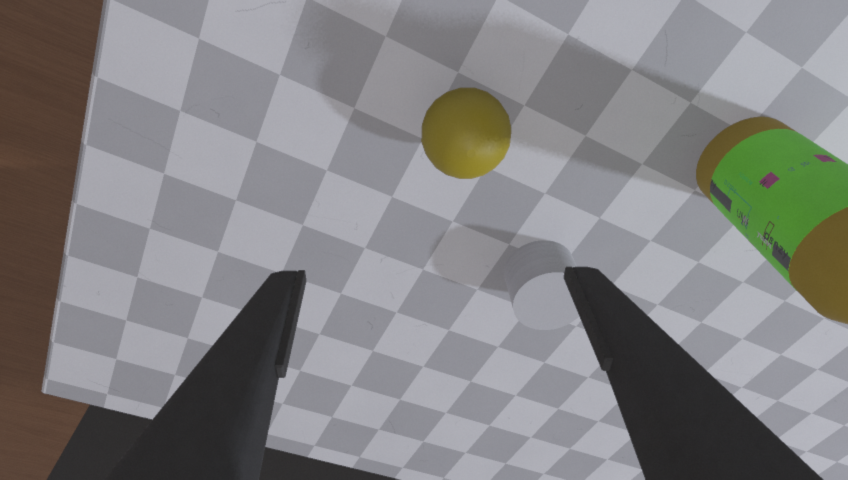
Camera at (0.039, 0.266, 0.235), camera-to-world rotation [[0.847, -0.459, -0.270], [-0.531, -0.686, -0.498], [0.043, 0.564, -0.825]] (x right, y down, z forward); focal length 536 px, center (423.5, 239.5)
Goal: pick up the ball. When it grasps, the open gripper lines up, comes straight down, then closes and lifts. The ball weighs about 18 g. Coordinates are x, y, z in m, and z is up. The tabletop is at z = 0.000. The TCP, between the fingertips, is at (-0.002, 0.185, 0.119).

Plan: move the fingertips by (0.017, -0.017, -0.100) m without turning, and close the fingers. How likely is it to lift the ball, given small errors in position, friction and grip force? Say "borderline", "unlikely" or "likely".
likely
